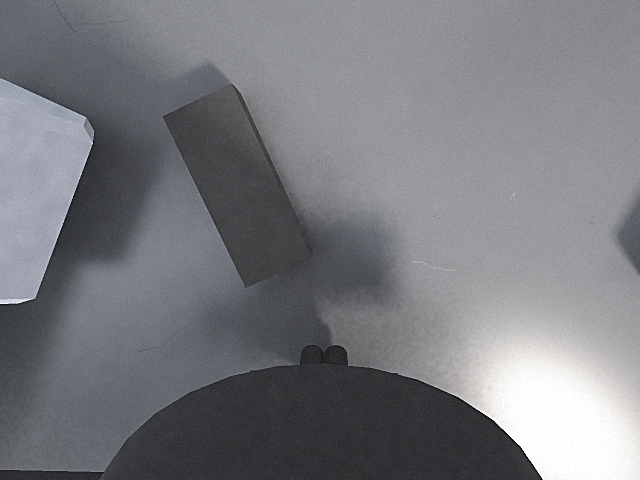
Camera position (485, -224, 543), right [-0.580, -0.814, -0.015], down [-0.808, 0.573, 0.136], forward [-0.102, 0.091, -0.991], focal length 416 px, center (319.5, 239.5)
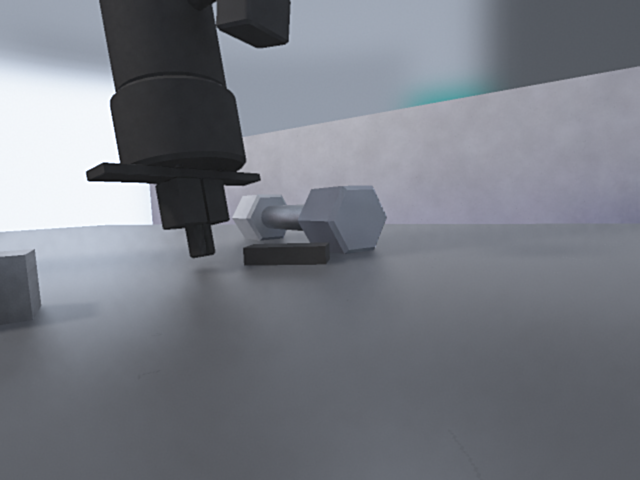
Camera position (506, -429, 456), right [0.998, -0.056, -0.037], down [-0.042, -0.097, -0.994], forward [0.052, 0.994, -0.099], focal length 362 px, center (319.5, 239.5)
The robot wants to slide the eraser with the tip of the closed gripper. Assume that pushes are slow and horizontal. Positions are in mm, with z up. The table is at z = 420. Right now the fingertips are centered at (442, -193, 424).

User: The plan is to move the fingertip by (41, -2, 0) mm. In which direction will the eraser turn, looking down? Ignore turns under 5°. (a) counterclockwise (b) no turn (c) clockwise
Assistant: c
